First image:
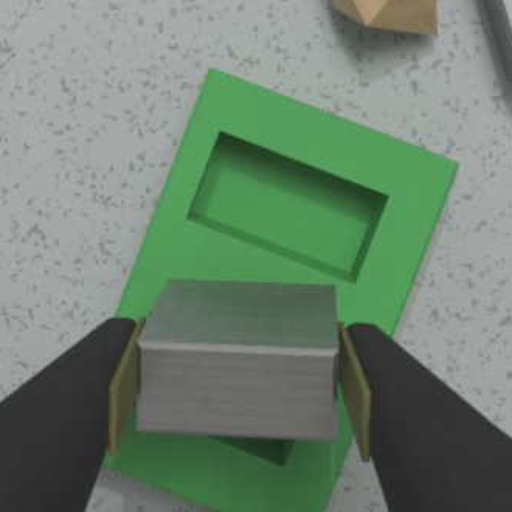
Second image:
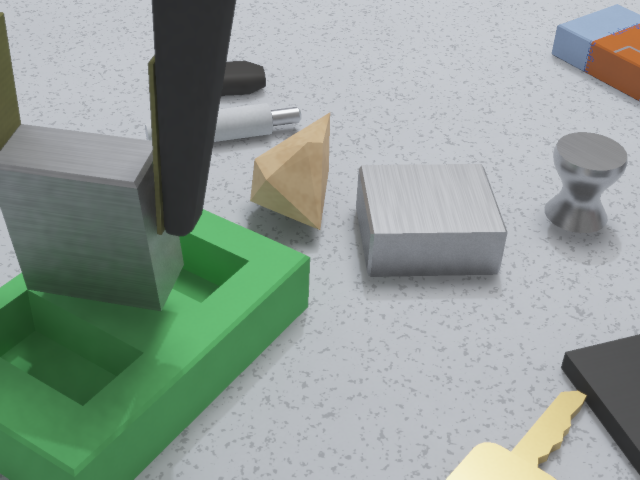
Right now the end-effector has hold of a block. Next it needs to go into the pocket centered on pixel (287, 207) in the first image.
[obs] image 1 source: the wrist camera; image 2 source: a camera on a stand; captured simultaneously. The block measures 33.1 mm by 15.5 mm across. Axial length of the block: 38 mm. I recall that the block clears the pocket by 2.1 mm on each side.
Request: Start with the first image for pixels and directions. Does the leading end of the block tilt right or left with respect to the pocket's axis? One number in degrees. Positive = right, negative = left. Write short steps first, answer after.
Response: Leading end at (251,318)
30 mm back along its center line: (239,374)
If it were straight, that would be at (247,358)
The difference has a component of 7.9 px left
At about 5.86 px/mm, that's 7.9 / 5.86 = 1.3 mm
Its tail end leans asin(1.3 / 30) = 2° that way, so its leading end points right
Answer: 2
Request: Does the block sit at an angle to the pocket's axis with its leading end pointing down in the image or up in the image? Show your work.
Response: Leading end at (251,318)
30 mm back along its center line: (239,374)
If it were straight, that would be at (247,358)
The difference has a component of 16.1 px down in the image
At about 5.86 px/mm, that's 16.1 / 5.86 = 2.7 mm
Its tail end leans asin(2.7 / 30) = 5° that way, so its leading end points up in the image
Answer: up
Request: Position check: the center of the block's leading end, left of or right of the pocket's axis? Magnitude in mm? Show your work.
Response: Leading end at (251,318), pocket at (287,207)
Gap along the axis ≈ 7.3 mm
Pushed straight in, it lands at (251,310)
Its miss has a component of 35.4 px left
Scale that way ≈ 4.86 px/mm
Offset = 35.4 / 4.86 = 7.3 mm
Answer: left, 7.3 mm
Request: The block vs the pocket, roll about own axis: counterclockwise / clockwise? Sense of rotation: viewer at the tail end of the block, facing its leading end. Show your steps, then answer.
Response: Across its leading end, its midline runs from (172,315) to (330,321)
Matched to the pocket, that would run from (177,289) to (324,347)
So it's rolled about 20° counterclockwise
Answer: counterclockwise
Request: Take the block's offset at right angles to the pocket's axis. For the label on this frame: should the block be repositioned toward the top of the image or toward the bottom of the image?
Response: Top
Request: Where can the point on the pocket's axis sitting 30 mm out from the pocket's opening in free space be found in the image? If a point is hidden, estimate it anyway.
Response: (289,228)
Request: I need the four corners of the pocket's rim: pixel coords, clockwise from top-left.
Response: (219,130), (389,195), (354,284), (185,218)
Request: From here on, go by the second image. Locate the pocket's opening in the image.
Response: (168,253)
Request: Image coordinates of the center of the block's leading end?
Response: (107,279)
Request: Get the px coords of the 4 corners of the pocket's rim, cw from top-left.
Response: (87,246), (138,209), (249,260), (201,303)
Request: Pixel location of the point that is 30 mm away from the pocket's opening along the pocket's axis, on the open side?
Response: (160,155)
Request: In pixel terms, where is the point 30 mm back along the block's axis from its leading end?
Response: (82,181)
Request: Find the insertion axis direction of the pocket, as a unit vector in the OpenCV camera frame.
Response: [-0.04, 0.78, 0.62]
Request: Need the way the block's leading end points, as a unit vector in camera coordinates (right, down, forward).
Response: [0.02, 0.73, 0.68]
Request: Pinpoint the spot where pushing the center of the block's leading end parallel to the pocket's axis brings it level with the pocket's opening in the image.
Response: (110,302)
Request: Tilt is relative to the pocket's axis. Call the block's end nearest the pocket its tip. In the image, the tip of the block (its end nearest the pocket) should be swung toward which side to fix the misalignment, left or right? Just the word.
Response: left
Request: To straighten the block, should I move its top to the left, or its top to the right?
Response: Top to the right
